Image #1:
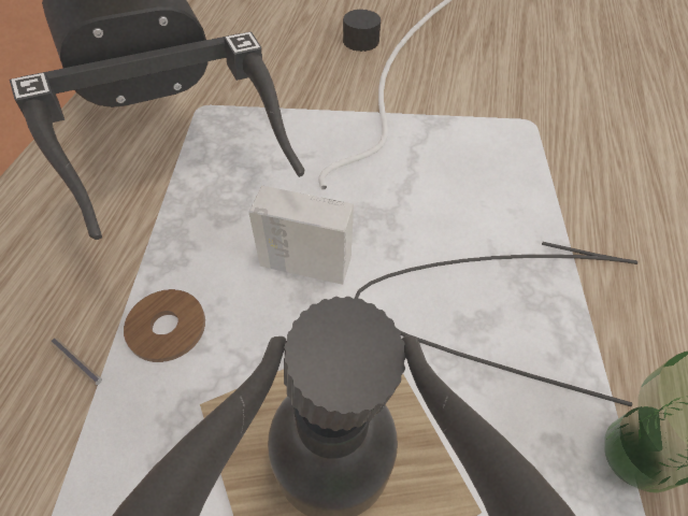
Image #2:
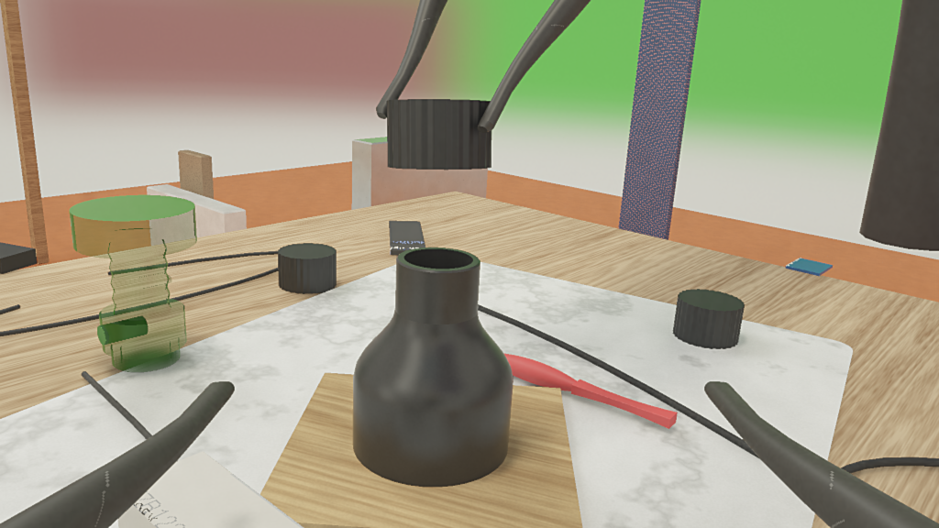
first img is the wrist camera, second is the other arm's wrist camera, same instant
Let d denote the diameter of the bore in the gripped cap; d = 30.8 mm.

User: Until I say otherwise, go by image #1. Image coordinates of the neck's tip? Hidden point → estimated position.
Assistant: (332, 404)

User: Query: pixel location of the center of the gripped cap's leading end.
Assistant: (338, 374)

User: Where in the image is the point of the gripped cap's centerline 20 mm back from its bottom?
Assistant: (345, 353)

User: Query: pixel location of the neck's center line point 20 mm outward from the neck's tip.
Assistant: (332, 384)

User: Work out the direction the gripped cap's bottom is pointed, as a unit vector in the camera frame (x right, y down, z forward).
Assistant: [-0.12, 0.51, 0.85]

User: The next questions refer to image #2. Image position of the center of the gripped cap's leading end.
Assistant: (439, 167)

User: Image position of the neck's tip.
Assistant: (438, 258)

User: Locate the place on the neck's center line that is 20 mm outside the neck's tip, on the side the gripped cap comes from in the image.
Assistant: (440, 202)

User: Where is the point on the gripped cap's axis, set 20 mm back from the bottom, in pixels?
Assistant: (439, 106)

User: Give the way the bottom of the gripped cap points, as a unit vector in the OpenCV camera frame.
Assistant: [-0.01, 0.98, 0.17]

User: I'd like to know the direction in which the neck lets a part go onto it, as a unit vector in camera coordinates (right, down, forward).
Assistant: [-0.05, 0.95, 0.30]

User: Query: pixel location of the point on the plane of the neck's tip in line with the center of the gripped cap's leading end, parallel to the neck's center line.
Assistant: (435, 256)

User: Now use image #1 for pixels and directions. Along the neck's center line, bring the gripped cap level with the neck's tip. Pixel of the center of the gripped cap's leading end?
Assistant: (337, 407)

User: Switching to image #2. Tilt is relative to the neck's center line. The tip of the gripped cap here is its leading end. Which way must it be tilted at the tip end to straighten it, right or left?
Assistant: left

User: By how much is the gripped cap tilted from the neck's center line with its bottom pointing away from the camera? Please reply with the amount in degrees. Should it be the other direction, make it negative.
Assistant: -7

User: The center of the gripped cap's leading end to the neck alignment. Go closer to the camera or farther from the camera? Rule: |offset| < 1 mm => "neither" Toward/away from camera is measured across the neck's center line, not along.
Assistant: closer

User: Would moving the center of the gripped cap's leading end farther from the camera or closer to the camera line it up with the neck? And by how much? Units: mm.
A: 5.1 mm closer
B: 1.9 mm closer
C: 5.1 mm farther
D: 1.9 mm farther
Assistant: B

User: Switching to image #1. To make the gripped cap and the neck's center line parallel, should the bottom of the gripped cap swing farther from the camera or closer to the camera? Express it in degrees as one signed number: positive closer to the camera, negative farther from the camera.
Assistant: 5

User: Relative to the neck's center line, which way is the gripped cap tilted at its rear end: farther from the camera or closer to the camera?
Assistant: closer
